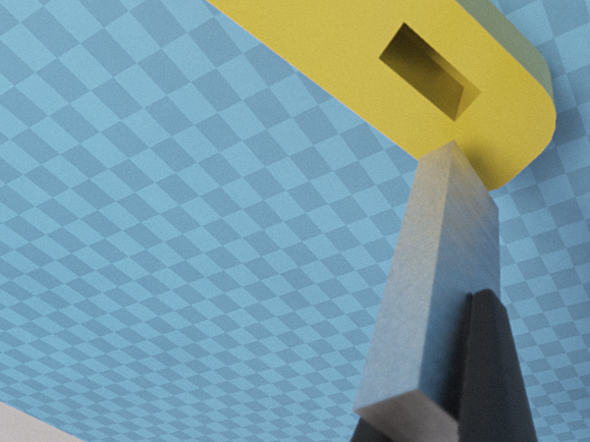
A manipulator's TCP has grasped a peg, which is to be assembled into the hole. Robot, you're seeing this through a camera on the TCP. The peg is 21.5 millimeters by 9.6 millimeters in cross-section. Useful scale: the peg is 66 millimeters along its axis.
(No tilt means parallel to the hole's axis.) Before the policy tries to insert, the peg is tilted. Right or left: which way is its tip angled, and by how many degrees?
Left, 2.4 degrees
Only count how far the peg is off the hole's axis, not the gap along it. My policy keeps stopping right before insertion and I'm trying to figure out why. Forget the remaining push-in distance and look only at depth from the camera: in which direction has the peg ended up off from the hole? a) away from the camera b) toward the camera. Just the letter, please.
a
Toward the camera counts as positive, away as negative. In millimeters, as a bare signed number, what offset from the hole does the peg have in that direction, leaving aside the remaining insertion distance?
-18.9
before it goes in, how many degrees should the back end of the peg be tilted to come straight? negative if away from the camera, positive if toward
-2.4°
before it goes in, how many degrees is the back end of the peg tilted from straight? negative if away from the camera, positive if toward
+2.4°
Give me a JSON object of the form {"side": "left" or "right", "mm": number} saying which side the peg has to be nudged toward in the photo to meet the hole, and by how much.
{"side": "left", "mm": 13.8}
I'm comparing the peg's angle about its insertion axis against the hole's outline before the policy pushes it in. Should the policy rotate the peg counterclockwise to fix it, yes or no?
Yes.
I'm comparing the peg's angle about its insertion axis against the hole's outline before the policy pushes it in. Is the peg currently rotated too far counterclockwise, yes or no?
No.
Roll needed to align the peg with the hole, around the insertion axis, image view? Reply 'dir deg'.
ccw 19.4
